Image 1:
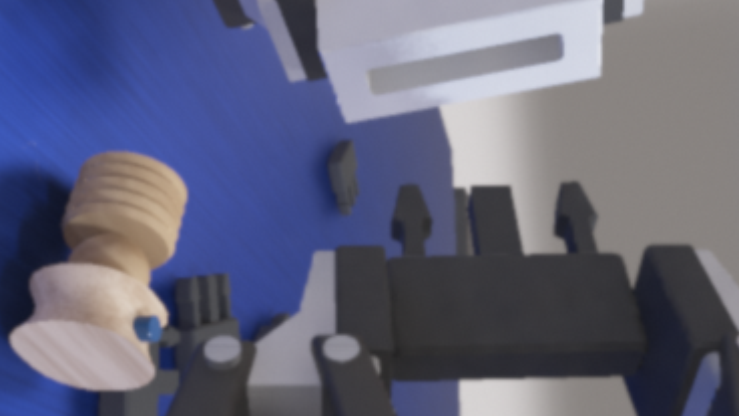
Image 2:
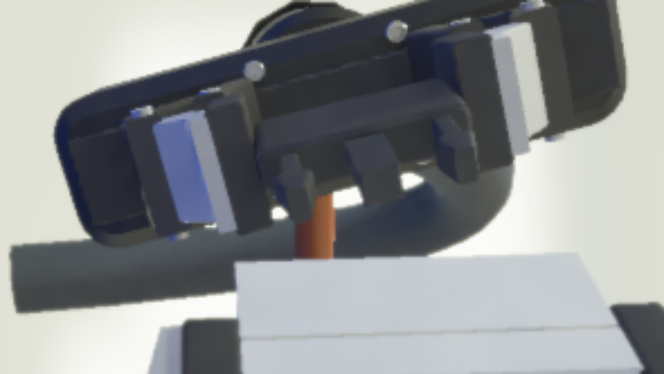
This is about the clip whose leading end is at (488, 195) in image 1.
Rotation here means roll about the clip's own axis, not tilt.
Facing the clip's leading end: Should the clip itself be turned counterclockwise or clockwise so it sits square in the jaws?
counterclockwise
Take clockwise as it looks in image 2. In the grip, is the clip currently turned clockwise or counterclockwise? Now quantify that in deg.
1.5 degrees clockwise
